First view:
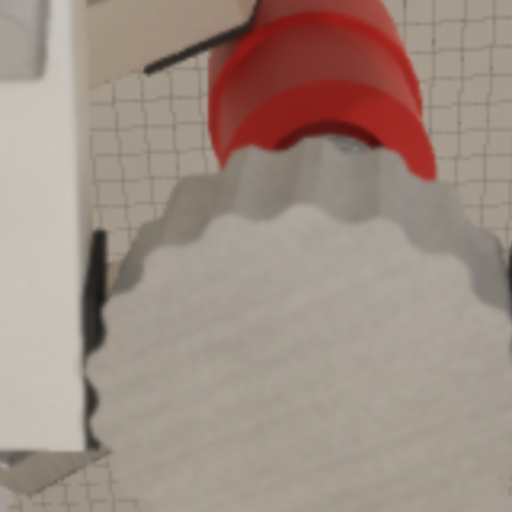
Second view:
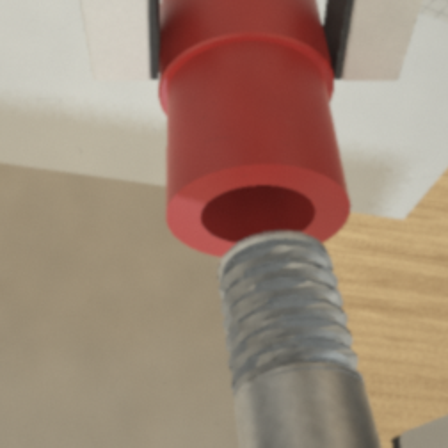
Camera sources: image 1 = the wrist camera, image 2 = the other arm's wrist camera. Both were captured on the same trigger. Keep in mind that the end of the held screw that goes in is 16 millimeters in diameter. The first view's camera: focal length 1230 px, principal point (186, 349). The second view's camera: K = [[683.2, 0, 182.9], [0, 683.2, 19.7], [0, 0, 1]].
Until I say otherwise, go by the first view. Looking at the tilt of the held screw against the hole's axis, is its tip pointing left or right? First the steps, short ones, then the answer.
Tip at (330, 195)
30 mm back along its center line: (313, 321)
If it were straight, that would be at (355, 323)
The difference has a component of 40.1 px left
At about 10.42 px/mm, that's 40.1 / 10.42 = 3.8 mm
Its tail end leans asin(3.8 / 30) = 7° that way, so its tip points right
Answer: Right

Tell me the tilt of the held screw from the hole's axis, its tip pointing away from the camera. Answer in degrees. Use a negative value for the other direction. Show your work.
Tip at (330, 195)
30 mm back along its center line: (313, 321)
If it were straight, that would be at (355, 323)
The difference has a component of 8.8 px towards the camera
At about 8.9 px/mm, that's 8.8 / 8.9 = 1.0 mm
Its tail end leans asin(1.0 / 30) = 2° that way, so its tip points away from the camera
Answer: +2

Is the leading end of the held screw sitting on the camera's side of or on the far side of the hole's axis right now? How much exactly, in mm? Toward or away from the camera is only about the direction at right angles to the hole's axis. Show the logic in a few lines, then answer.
The first view: tip at (330, 195), hole at (327, 184)
The second view: tip at (272, 262), hole at (257, 216)
Let g be the gap along the axis, d the offset away from the first view's camera, and s the offset to the right in the first view
s ≈ 0.1 mm
In the first view it looks 1.3 mm out along the axis: 0.41 g + 0.91 d = 1.3
In the second view it looks 6.2 mm out along the axis: 0.87 g - 0.18 d + 0.46 s = 6.2
Solving: g = 6.7 mm, d = -1.6 mm
Answer: 1.6 mm to the camera's side

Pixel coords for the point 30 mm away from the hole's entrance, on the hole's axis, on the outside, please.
(350, 304)

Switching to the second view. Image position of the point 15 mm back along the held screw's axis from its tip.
(294, 372)

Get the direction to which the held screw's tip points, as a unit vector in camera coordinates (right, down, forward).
[-0.07, -0.61, 0.79]

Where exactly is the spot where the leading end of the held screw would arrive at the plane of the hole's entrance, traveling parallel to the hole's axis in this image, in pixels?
(268, 217)

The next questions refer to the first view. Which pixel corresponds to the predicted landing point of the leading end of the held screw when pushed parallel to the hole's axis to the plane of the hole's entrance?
(325, 172)

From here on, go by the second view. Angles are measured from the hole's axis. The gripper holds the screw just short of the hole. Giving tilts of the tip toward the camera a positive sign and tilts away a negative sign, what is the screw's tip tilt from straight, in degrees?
-6°

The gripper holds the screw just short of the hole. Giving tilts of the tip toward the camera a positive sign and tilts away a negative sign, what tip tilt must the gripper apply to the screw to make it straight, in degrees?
+6°

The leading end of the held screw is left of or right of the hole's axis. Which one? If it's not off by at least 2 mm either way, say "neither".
neither

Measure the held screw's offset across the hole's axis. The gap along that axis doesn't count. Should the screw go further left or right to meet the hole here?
left
